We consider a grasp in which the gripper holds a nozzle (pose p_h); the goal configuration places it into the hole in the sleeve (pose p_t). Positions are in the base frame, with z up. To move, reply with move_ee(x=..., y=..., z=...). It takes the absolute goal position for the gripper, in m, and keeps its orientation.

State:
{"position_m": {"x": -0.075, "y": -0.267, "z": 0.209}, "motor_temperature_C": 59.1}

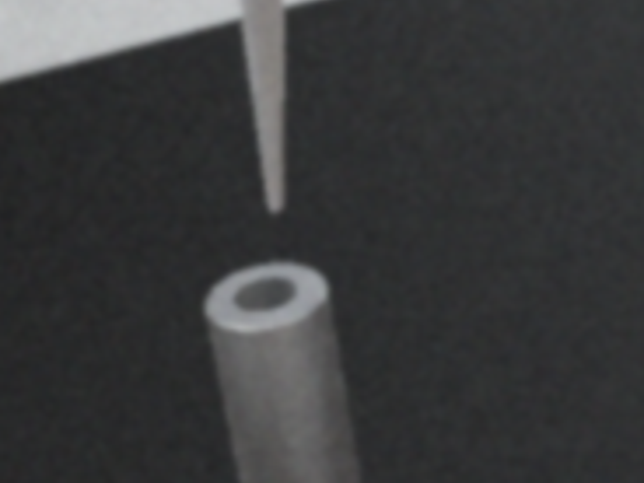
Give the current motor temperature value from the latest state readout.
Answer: 59.1 C
